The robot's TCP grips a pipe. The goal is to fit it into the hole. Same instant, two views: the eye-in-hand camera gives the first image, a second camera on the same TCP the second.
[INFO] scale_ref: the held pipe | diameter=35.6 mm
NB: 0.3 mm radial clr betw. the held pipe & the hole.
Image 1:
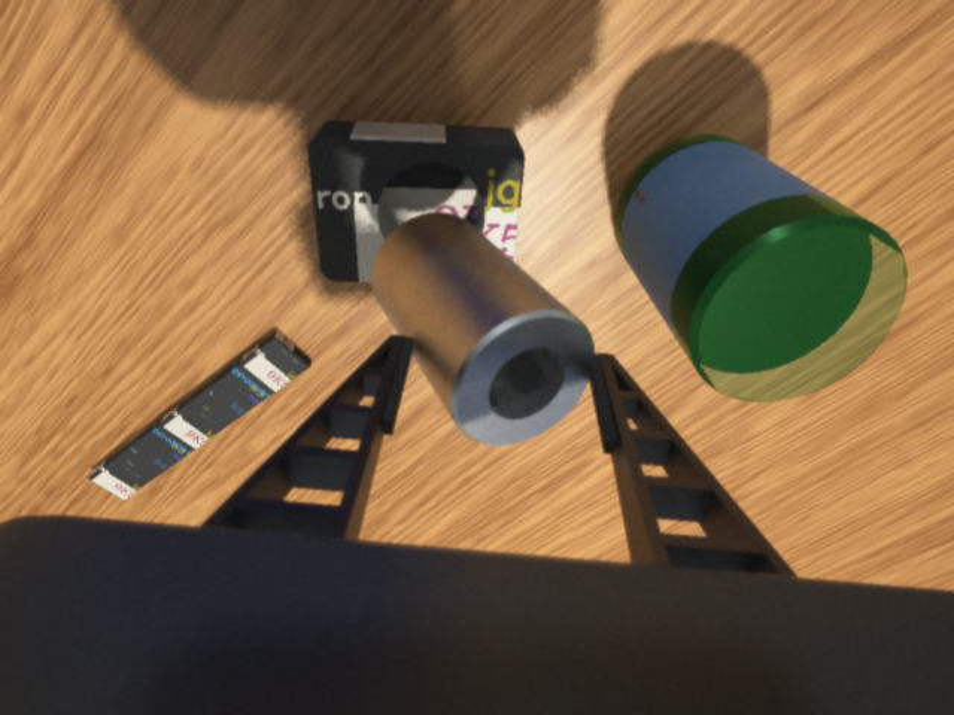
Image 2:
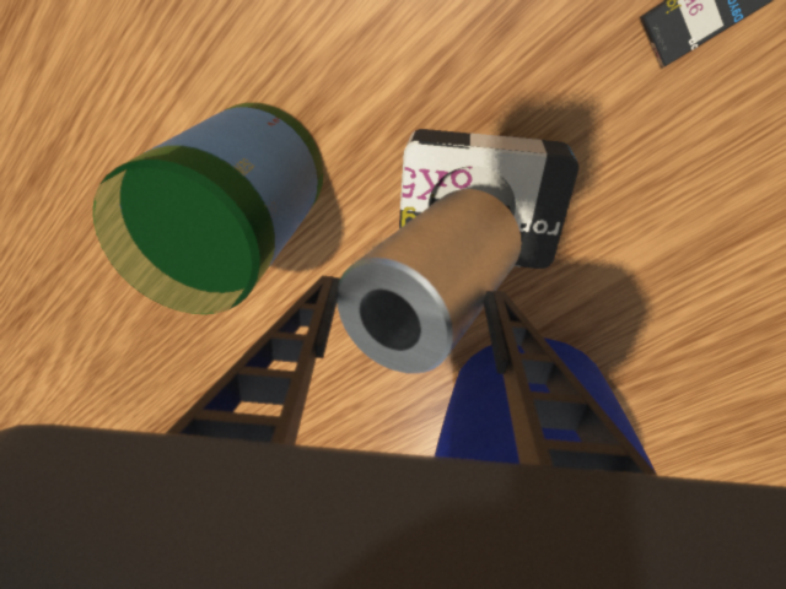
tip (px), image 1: (431, 271)
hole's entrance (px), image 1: (431, 217)
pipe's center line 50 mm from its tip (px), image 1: (510, 364)
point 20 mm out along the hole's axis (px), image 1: (431, 240)
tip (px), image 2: (471, 238)
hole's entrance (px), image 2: (471, 208)
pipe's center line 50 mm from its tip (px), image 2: (404, 305)
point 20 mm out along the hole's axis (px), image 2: (470, 229)
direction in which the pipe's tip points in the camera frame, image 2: [0.49, -0.46, 0.74]
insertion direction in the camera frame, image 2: [0.15, -0.54, 0.83]
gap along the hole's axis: 34 mm
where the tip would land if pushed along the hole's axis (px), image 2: (472, 200)
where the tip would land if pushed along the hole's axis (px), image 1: (431, 227)
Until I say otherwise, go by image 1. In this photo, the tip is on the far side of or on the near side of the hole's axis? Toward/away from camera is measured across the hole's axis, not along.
far side
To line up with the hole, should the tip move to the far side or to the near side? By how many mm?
near side, 3 mm
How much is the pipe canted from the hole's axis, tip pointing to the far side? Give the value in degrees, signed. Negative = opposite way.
-0.2
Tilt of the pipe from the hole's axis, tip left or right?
left
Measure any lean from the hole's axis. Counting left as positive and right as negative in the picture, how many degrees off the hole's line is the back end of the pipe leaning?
-21.1°
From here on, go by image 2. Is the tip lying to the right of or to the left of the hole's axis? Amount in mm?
0 mm
